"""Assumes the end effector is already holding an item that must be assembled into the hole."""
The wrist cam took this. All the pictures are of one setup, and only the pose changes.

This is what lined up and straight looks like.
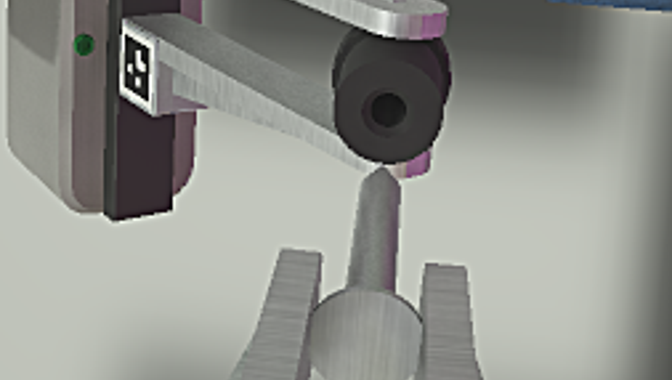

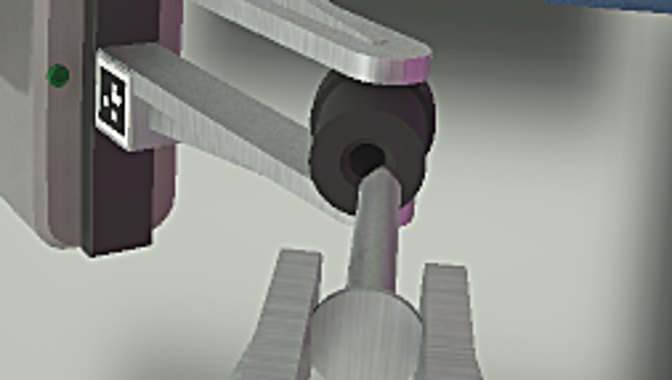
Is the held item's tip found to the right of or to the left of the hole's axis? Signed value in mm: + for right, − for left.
2
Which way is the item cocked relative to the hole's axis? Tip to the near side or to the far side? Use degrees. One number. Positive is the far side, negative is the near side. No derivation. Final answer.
0
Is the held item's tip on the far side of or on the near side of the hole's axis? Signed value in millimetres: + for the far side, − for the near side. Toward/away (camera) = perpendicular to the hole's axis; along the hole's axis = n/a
-4
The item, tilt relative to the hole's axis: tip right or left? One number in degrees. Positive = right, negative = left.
0
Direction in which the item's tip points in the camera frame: [0.02, -0.19, 0.98]

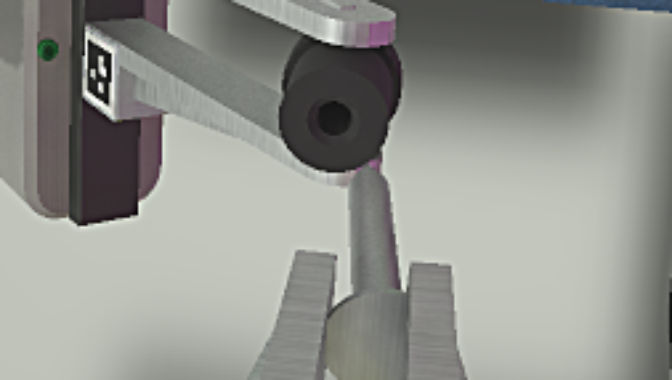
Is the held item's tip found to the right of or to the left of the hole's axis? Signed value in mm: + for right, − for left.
6
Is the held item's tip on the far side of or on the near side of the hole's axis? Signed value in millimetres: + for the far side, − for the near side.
-2
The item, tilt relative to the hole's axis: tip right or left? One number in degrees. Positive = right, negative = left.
-5
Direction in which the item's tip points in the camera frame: [-0.06, -0.21, 0.98]

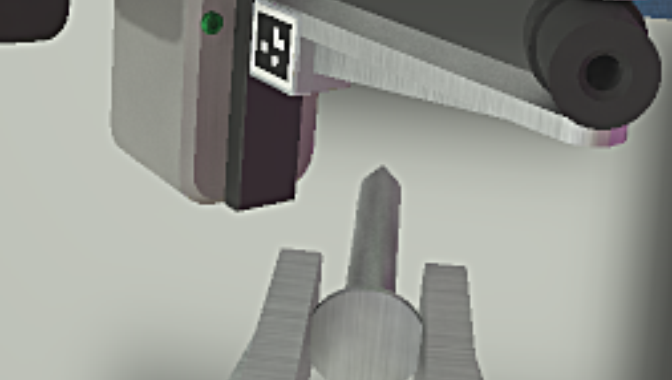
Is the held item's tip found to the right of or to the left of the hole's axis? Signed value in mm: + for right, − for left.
-33
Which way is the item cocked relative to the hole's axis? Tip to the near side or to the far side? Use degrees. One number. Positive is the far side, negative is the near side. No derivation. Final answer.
0
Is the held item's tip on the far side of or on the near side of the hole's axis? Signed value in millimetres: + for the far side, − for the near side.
1
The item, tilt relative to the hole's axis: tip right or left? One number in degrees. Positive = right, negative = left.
1
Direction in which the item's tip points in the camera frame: [0.02, -0.19, 0.98]

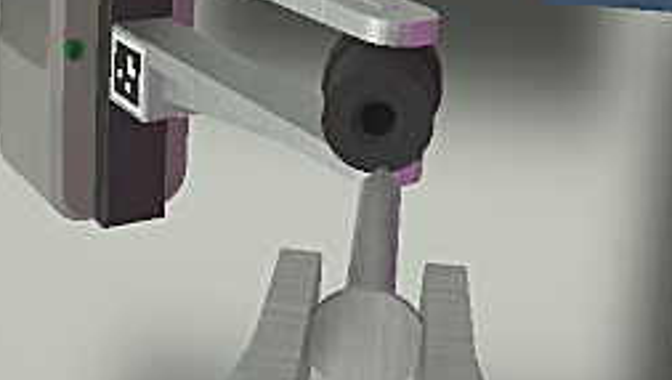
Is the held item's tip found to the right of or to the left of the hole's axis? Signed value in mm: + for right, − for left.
1
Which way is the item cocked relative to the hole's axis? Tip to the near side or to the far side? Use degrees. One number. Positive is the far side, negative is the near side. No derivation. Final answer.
0
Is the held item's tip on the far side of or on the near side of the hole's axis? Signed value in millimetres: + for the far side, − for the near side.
-1
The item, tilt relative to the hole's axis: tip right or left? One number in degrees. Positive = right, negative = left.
0
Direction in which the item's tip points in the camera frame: [0.02, -0.19, 0.98]

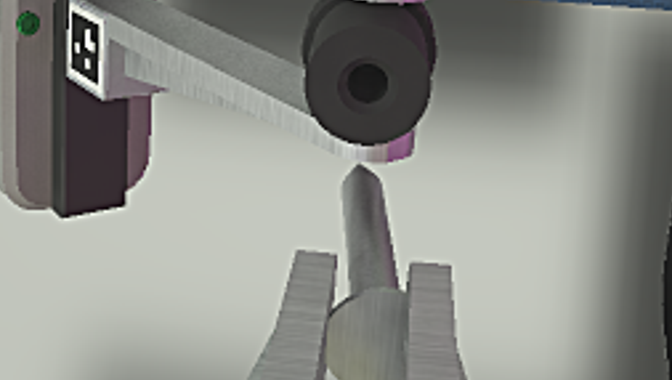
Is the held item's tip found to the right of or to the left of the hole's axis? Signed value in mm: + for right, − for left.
-1
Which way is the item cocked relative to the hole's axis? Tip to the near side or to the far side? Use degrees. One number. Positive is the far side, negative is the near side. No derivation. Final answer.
-1
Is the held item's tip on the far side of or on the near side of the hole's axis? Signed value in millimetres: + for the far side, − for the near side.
10
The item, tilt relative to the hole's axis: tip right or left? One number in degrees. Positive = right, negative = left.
-4
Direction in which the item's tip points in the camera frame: [-0.09, -0.21, 0.97]

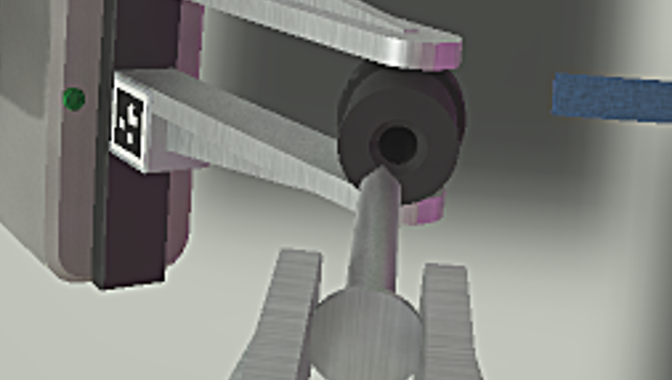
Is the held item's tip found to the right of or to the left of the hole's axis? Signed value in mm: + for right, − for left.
-2
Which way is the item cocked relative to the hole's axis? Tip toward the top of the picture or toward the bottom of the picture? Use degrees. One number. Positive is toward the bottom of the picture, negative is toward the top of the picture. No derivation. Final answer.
-6
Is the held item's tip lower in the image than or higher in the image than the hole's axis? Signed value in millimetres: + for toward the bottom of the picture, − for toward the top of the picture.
1
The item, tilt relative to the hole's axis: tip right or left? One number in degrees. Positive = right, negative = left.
0
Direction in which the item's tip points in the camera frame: [0.02, -0.19, 0.98]

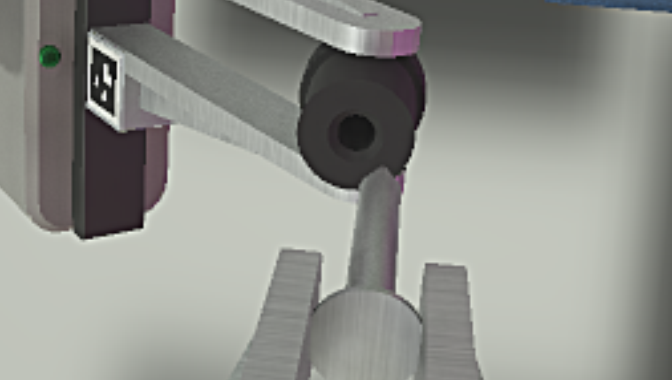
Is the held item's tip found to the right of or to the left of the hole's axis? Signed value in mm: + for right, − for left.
4
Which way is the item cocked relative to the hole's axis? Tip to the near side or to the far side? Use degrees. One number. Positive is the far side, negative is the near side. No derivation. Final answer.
0
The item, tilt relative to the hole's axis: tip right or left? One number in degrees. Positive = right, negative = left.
0
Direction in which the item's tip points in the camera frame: [0.02, -0.19, 0.98]
